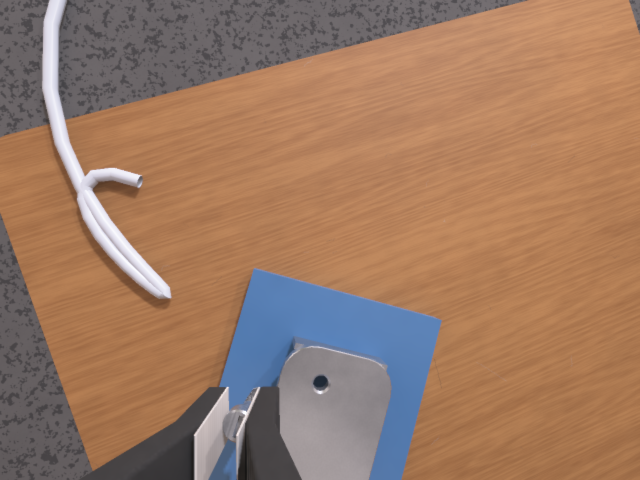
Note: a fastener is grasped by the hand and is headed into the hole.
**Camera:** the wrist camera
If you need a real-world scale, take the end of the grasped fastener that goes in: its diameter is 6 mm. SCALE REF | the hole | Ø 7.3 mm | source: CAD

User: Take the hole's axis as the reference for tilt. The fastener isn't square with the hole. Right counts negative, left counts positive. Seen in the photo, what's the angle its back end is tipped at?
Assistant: 10.3°
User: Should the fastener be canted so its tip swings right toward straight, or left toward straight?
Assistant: Left
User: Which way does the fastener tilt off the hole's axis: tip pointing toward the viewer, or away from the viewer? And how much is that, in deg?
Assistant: Away, 4.2°
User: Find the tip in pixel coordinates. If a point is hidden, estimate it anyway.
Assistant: (257, 394)
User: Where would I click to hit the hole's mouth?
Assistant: (321, 383)
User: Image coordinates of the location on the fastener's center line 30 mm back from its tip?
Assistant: (238, 425)
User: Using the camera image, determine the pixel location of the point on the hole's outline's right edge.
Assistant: (328, 382)
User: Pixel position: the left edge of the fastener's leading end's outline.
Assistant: (250, 395)
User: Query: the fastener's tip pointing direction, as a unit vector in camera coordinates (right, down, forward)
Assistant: [0.04, 0.07, 1.00]
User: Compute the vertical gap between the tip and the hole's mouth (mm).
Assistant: 6 mm
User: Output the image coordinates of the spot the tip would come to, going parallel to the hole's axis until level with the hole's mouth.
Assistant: (257, 388)
